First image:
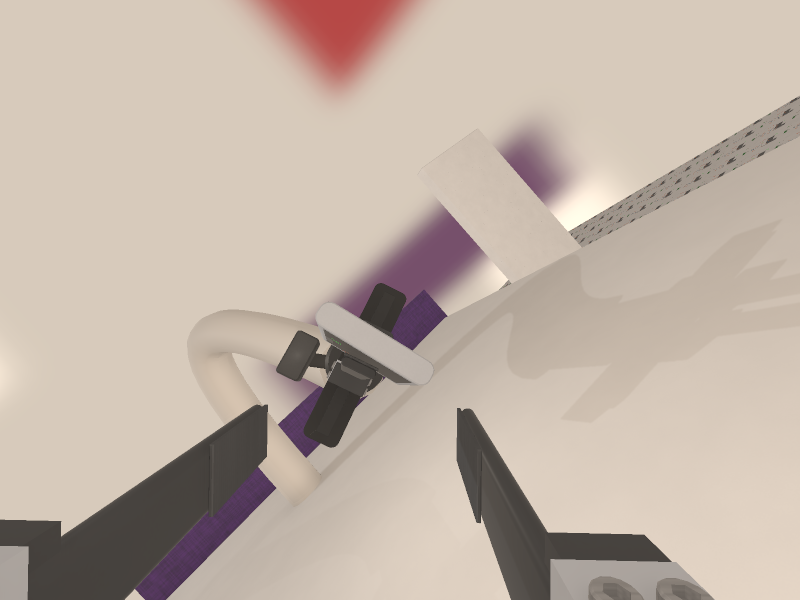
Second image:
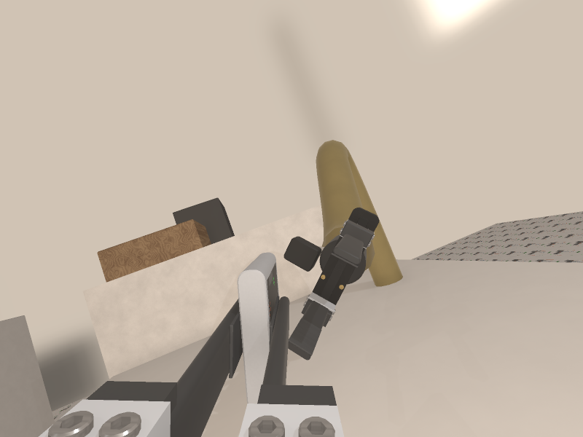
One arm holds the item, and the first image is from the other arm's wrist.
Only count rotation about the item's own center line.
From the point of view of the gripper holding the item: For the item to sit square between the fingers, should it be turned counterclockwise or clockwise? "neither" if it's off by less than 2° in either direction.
Clockwise
